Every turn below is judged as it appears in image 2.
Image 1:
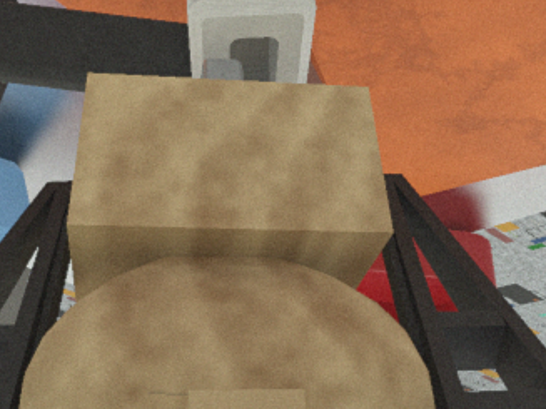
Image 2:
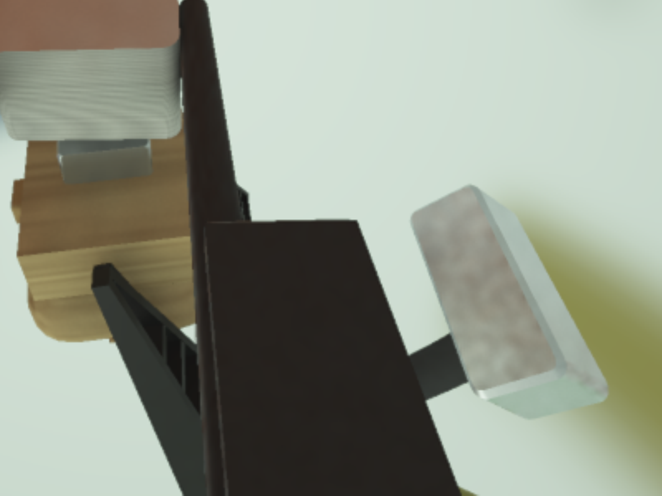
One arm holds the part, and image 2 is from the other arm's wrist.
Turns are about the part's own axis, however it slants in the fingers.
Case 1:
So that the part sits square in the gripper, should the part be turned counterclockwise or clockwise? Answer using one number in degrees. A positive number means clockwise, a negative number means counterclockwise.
6.7
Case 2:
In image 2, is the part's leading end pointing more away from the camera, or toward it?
toward
